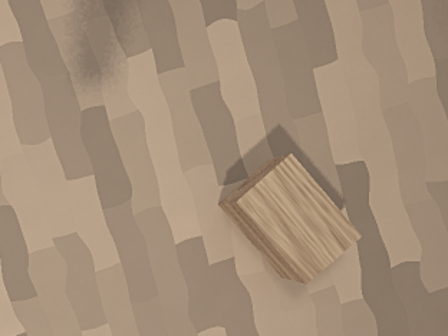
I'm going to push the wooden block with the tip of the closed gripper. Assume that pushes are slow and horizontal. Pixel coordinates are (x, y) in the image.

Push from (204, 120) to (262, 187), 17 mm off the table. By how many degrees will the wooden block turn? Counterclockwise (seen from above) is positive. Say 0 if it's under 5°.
0
